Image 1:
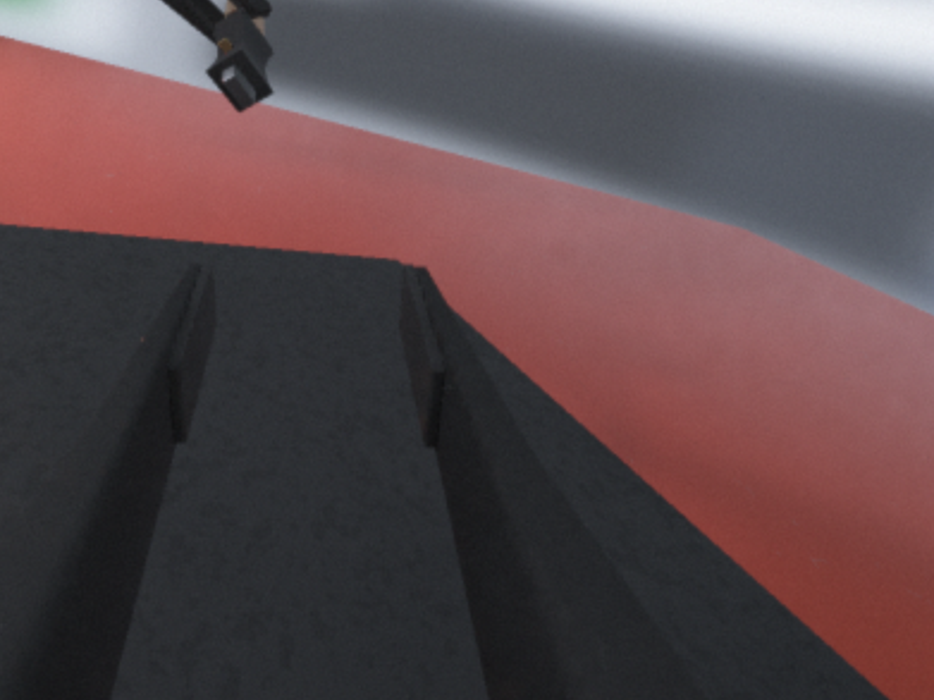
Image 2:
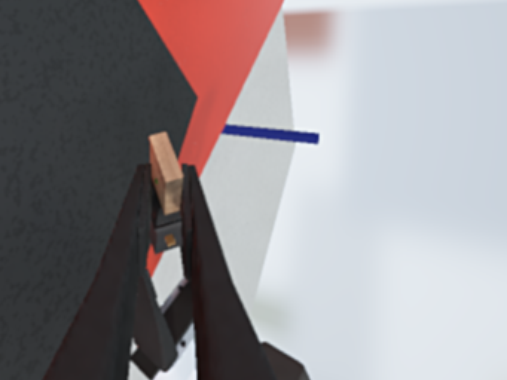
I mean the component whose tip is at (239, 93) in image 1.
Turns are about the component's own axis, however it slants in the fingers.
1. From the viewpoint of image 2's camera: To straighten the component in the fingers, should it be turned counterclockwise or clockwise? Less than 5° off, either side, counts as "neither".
Clockwise
